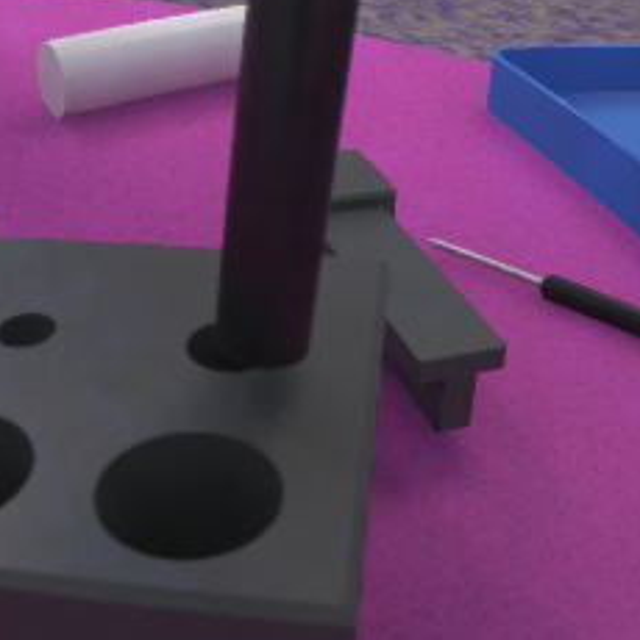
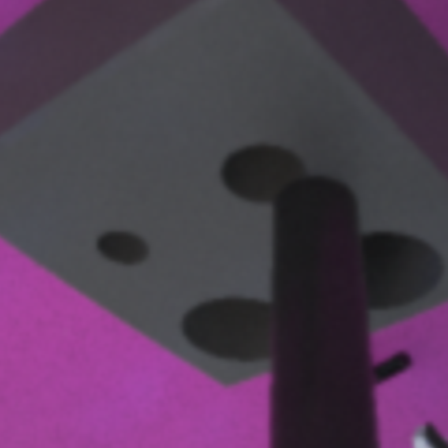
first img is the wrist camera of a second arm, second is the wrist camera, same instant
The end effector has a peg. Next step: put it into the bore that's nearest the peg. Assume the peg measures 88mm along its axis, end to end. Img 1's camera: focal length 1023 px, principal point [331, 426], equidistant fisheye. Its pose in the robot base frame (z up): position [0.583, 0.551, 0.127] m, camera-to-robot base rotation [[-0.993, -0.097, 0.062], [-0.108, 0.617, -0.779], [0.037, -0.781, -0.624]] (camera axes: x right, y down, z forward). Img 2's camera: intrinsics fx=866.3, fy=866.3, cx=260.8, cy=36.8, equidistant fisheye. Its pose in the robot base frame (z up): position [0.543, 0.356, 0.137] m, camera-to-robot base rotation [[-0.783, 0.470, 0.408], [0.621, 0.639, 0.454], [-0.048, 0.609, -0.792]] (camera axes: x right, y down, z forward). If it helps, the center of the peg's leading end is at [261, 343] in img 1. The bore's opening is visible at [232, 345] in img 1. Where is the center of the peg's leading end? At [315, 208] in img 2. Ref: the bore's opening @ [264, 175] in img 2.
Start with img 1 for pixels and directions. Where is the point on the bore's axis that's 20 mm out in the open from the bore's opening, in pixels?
[230, 222]
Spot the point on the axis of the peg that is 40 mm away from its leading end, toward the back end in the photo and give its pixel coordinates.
[295, 59]
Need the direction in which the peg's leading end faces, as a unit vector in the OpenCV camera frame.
[-0.13, 0.81, 0.57]
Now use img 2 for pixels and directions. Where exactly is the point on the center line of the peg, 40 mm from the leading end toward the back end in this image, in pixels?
[323, 429]
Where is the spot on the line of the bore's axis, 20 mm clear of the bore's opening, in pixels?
[257, 278]
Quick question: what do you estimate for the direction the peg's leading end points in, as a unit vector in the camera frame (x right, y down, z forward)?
[0.02, -0.52, 0.85]
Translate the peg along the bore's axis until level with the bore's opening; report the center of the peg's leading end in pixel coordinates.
[315, 184]
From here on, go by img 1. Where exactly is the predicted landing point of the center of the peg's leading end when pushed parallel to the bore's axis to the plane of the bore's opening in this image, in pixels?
[261, 373]
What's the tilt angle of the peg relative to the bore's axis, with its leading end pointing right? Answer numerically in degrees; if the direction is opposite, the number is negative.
-6
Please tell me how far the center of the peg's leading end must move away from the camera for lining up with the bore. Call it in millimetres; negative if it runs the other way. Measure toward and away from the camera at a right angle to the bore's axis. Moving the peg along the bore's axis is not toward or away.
7.2
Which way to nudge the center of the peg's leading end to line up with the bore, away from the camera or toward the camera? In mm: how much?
away, 7.2 mm
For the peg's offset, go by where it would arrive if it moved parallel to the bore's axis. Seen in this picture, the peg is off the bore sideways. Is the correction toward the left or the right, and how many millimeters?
Toward the left, 4.1 mm
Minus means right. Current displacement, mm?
-4.1 mm
